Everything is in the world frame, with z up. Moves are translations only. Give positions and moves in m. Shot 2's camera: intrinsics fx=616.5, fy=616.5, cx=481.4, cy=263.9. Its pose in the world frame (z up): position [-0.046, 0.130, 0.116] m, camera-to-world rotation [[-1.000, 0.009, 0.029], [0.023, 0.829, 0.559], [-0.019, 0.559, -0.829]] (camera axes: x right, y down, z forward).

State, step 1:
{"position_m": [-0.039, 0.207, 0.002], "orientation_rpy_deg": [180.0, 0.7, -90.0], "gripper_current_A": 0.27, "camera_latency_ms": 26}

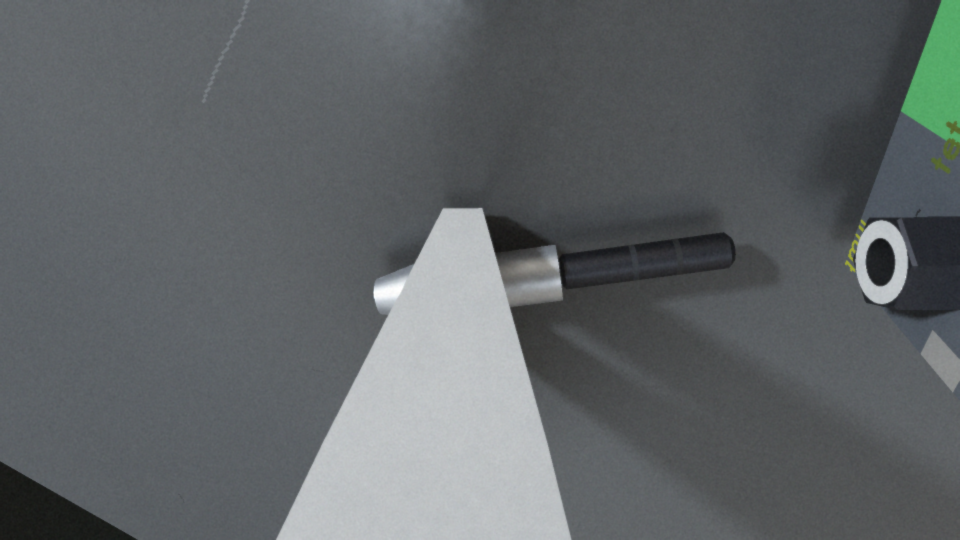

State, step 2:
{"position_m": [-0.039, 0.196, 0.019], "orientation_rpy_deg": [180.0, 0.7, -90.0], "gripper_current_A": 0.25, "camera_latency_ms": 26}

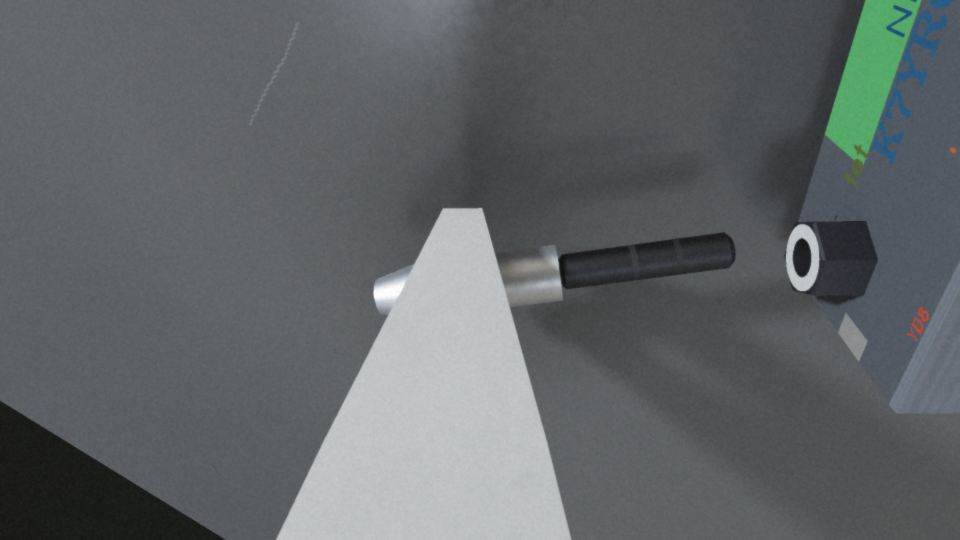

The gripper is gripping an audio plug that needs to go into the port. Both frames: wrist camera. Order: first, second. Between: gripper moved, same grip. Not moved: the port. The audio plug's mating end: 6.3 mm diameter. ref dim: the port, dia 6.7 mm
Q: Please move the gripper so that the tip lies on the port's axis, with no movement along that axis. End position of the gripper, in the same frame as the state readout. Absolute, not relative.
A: [-0.039, 0.196, 0.022]
